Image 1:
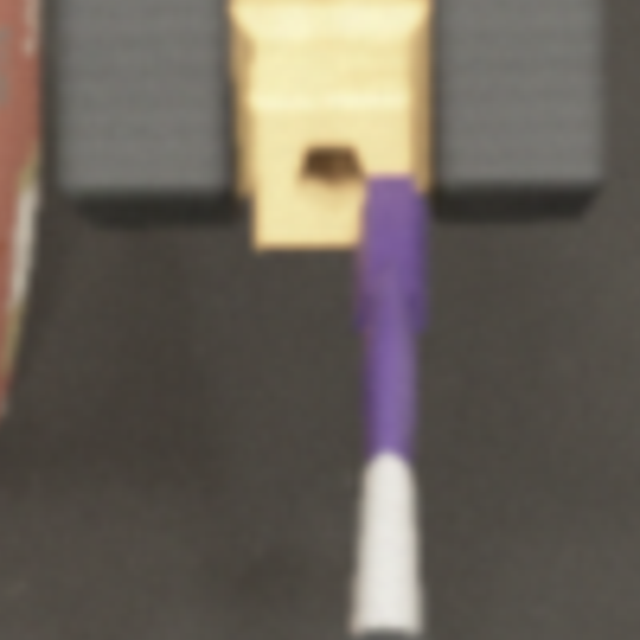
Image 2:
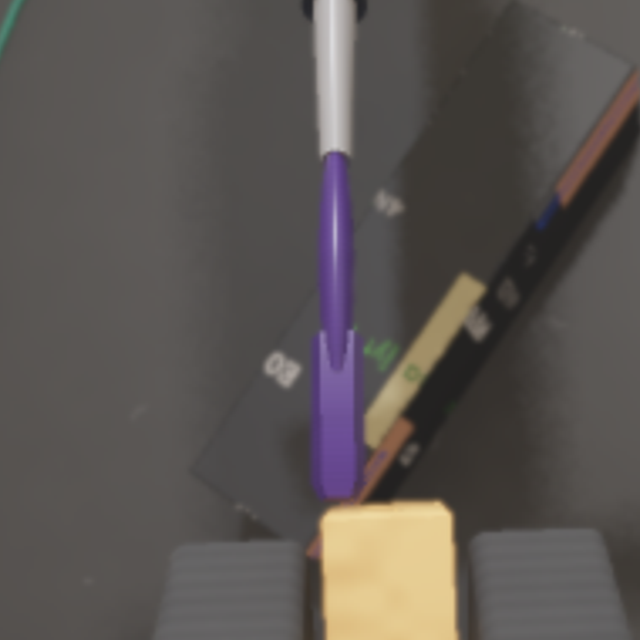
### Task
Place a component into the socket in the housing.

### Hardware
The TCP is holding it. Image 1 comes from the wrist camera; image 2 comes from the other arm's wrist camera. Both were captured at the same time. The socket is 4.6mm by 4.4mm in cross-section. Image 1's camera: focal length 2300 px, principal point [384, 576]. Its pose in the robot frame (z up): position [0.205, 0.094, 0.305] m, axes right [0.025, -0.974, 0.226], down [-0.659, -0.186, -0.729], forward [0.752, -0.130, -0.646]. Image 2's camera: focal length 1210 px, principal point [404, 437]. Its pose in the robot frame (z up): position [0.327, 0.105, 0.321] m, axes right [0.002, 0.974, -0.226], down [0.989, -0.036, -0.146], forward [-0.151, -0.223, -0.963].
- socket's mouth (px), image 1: [331, 176]
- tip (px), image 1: [391, 189]
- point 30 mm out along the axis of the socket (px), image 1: [326, 428]
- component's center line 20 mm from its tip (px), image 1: [389, 410]
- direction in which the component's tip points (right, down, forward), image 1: [0.01, -0.68, 0.73]
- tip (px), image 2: [338, 499]
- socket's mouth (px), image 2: [386, 508]
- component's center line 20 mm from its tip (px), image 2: [336, 237]
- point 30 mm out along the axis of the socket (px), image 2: [370, 93]
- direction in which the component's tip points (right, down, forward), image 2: [0.02, 0.98, -0.18]
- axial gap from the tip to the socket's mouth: 1 mm
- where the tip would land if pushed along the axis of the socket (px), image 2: [339, 509]
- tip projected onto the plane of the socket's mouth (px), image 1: [391, 184]
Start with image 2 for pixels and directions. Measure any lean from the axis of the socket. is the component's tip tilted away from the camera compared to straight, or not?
no
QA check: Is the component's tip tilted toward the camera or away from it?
The tip is tilted 11° toward the camera.
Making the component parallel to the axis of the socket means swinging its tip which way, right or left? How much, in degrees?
1 degree right
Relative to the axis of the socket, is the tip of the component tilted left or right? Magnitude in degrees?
1 degree left
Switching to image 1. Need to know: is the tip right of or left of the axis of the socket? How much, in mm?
3 mm right
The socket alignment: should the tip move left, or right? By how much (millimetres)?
3 mm left
